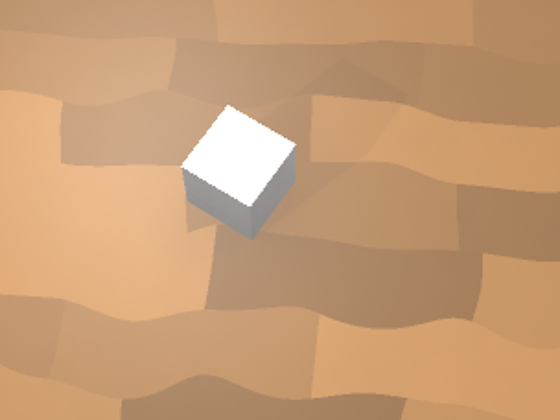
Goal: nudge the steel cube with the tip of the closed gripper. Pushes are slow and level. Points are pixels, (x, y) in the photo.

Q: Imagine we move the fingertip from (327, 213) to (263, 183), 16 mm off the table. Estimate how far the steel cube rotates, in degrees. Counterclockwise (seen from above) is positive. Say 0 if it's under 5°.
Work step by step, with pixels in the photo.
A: In the photo, it goes mostly left.
The center of mass is at (240, 173).
The push's line passes through the center of mass.
Pushing left, through the center of mass, slides it with almost no turn.
Answer: 0
